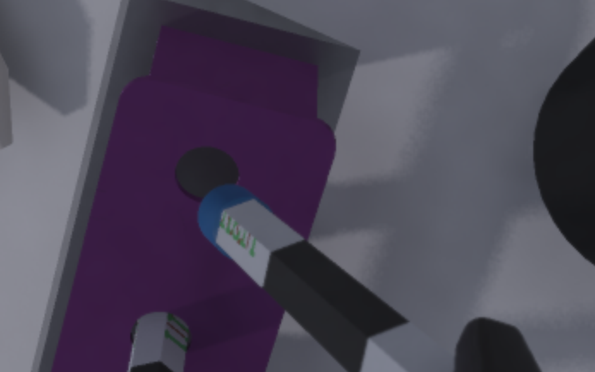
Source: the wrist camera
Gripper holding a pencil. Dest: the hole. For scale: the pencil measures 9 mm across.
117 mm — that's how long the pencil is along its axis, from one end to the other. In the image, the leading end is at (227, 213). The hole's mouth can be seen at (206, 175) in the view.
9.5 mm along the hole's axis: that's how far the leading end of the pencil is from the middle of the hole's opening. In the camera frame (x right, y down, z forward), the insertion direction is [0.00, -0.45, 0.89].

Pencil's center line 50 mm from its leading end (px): (327, 301)
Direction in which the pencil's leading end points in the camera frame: [-0.29, -0.16, 0.95]
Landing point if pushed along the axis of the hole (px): (230, 182)
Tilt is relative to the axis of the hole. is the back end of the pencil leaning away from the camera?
no
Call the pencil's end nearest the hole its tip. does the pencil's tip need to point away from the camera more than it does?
no
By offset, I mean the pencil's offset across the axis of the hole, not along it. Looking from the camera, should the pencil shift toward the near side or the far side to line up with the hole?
Near side
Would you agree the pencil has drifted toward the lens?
No
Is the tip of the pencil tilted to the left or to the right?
The tip is tilted to the left.
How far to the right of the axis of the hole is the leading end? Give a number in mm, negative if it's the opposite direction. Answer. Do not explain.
3.6
